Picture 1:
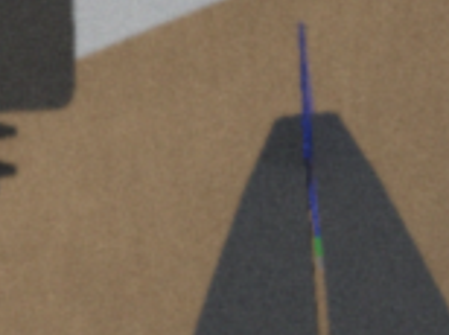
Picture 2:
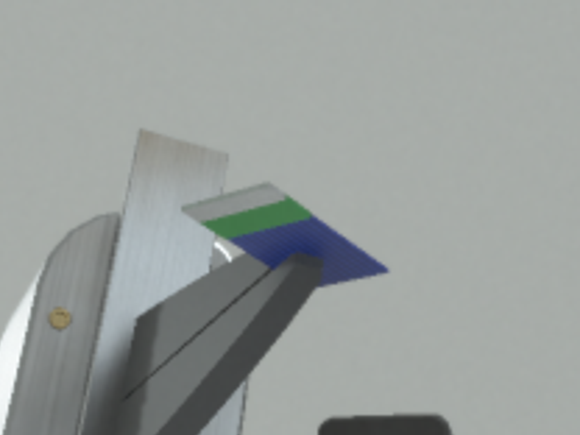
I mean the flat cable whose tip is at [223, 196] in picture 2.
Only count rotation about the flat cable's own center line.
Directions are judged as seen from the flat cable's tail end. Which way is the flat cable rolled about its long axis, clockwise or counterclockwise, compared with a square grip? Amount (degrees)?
Clockwise, 3 deg

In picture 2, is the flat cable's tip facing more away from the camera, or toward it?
Toward
